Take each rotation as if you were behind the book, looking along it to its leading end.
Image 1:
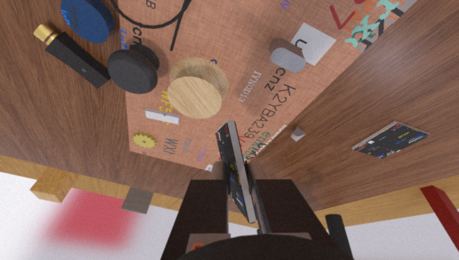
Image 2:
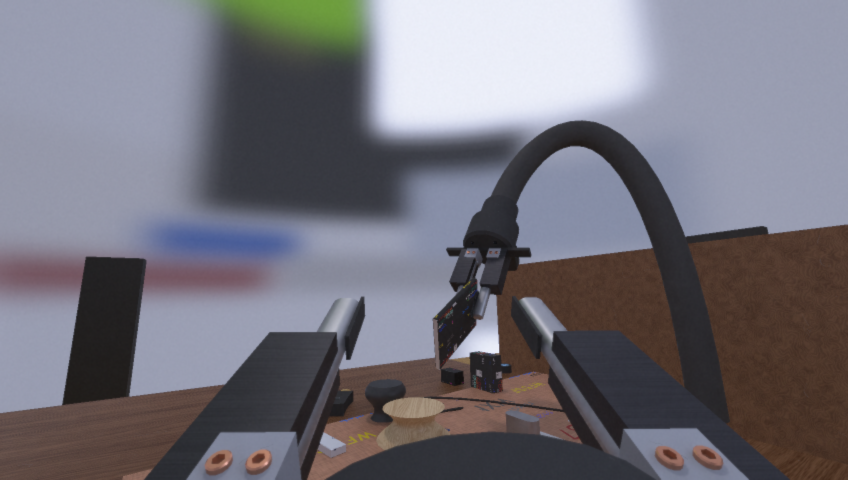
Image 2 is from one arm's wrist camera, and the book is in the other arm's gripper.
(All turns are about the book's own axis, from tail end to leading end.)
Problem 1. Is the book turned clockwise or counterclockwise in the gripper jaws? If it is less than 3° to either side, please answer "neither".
Counterclockwise

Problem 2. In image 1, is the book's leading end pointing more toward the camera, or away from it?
Away
